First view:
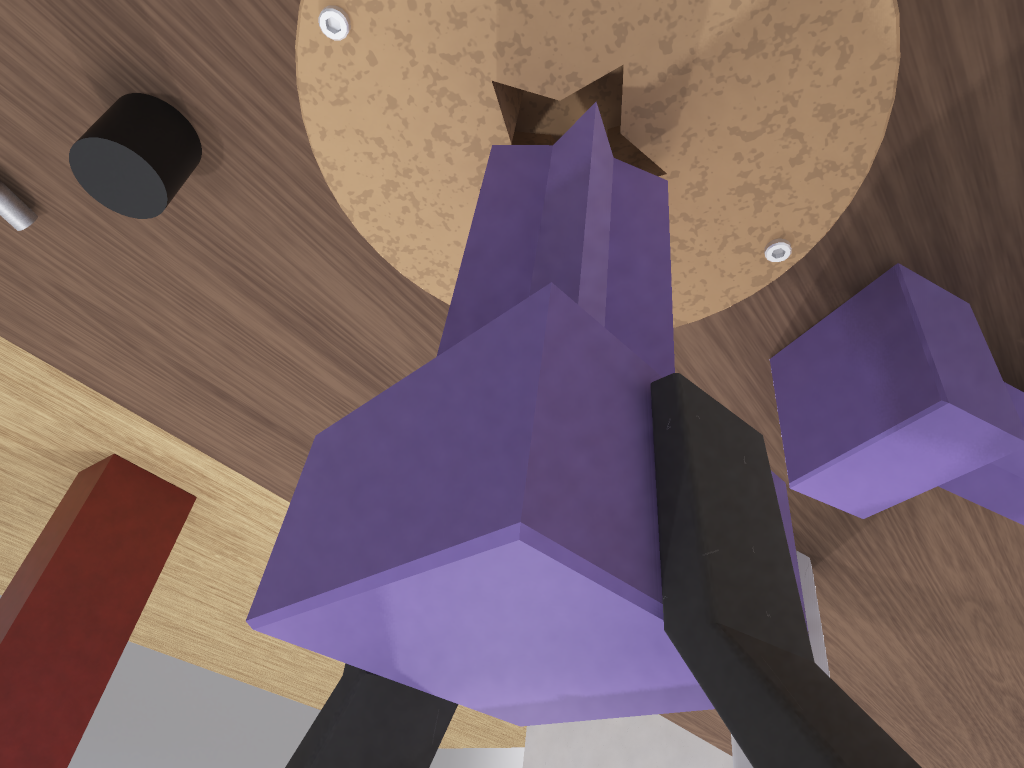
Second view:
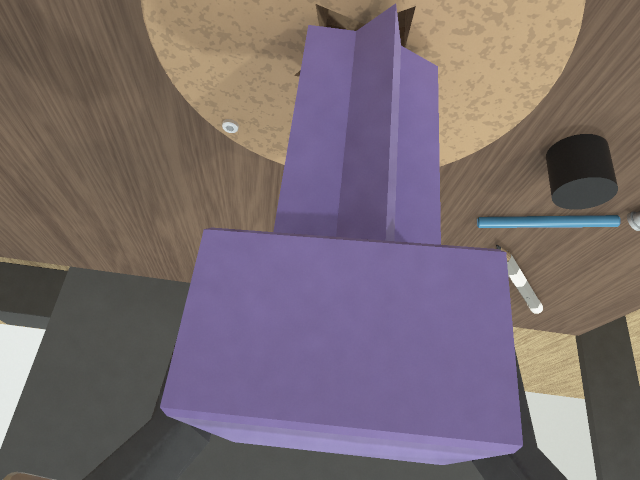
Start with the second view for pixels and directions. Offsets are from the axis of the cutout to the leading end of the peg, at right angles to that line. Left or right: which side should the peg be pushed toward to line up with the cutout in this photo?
left
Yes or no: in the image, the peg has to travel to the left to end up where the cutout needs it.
Yes
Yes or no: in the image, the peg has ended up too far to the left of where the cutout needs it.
No
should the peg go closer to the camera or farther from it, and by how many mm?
farther from the camera, 4.7 mm
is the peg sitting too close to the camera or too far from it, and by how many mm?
too close to the camera, 4.7 mm
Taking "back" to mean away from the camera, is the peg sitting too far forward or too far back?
too far forward
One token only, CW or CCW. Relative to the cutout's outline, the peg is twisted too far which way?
CCW
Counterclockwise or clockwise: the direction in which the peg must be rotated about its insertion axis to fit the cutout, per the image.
clockwise
